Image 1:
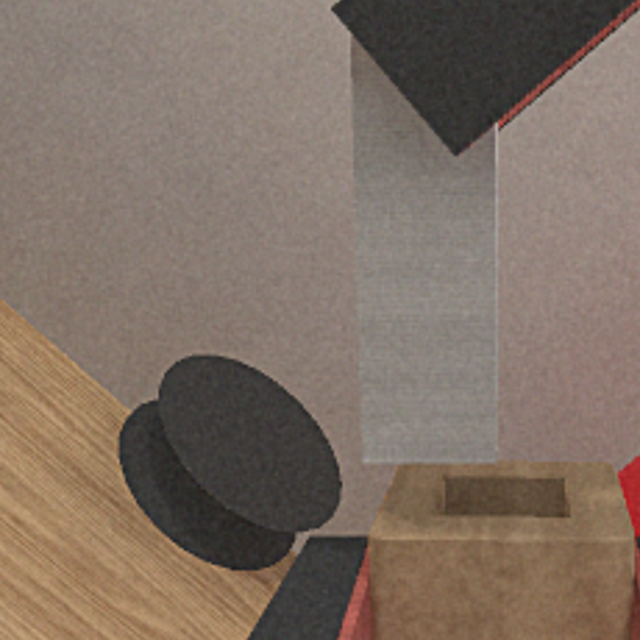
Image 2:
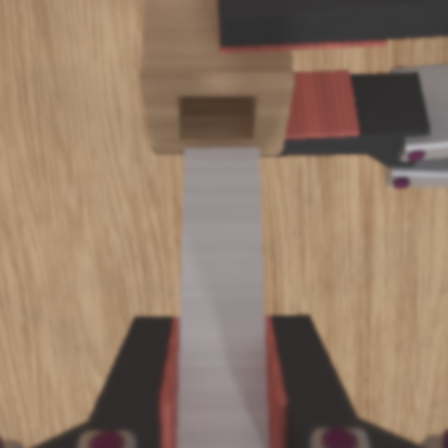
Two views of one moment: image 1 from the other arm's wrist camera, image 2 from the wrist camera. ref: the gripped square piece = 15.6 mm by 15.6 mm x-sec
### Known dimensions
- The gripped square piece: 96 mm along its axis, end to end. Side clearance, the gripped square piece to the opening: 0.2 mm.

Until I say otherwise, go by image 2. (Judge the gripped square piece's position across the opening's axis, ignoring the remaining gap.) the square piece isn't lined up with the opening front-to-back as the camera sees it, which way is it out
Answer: back, away from the camera

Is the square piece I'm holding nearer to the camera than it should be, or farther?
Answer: It's farther than it should be.

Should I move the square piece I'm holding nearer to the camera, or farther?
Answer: I should move it nearer.

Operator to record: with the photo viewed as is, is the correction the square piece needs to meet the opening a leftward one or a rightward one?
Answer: Leftward

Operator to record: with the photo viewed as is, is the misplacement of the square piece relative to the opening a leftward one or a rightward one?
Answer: Rightward

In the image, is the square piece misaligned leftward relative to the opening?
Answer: No
